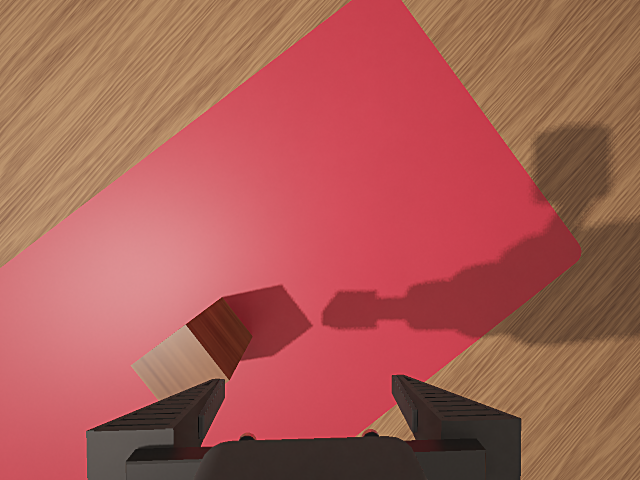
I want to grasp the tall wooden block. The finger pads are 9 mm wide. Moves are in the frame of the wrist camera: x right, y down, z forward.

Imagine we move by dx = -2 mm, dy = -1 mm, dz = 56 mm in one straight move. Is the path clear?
No.
